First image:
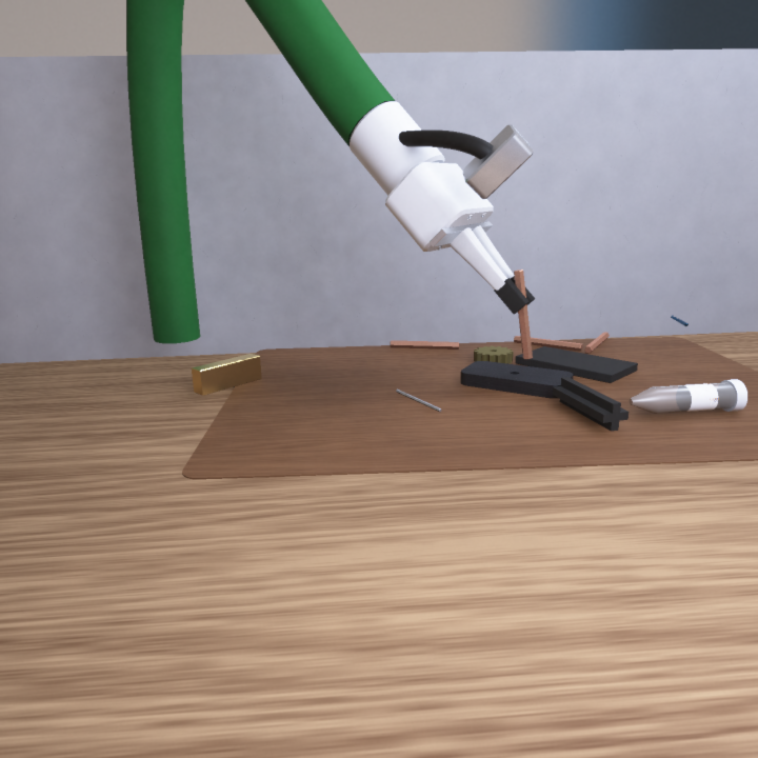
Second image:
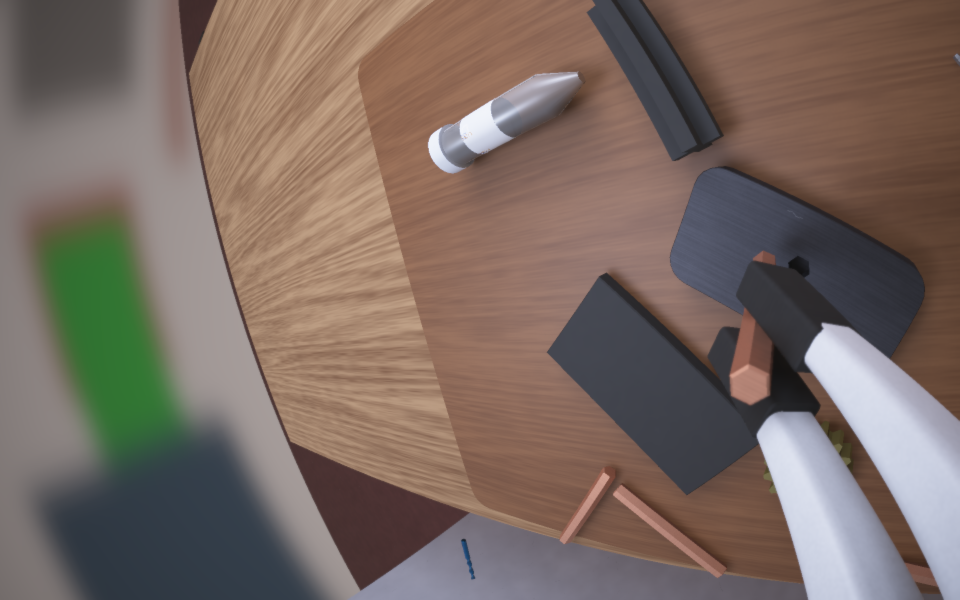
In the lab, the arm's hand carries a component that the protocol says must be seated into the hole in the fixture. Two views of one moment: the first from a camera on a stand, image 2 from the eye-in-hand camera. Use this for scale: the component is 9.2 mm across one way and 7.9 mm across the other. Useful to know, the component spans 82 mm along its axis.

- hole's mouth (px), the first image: (514, 372)
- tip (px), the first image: (527, 358)
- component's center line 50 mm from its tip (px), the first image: (522, 305)
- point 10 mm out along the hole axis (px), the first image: (515, 362)
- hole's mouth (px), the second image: (798, 268)
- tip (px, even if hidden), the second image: (764, 262)
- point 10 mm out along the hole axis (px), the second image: (796, 274)
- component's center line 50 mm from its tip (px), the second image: (759, 319)
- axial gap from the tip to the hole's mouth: 16 mm
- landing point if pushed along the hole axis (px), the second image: (771, 253)
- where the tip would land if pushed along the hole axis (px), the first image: (527, 374)
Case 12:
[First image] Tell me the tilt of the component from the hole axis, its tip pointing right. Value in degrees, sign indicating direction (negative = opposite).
8.5
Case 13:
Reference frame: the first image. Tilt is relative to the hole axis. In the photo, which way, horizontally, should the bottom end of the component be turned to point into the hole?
Left
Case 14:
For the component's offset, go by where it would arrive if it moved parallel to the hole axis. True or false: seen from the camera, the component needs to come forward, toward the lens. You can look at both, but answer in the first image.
False
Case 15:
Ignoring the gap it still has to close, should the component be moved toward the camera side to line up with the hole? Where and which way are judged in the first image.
No
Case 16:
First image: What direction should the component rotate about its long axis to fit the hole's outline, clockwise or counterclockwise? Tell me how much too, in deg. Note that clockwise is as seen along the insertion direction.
clockwise, 1.2 degrees
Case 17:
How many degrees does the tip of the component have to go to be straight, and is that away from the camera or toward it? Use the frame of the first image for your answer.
2.5°, away from the camera
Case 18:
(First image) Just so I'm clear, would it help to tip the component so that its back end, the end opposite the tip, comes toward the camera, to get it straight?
Yes
